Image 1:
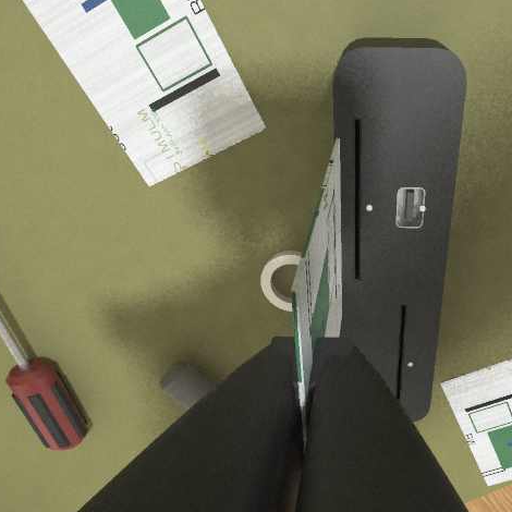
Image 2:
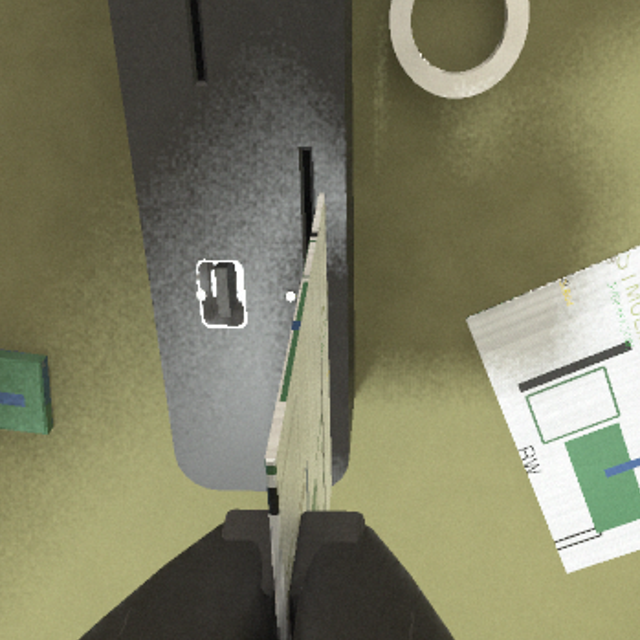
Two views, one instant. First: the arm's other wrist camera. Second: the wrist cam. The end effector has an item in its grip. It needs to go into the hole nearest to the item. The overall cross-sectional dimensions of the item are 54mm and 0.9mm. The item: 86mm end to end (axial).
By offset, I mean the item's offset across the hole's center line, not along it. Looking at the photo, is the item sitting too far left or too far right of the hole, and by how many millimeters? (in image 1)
Too far left, 4.7 mm
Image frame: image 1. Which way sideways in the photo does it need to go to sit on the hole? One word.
right
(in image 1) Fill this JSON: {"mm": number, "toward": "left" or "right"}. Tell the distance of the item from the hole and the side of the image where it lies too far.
{"mm": 4.7, "toward": "left"}
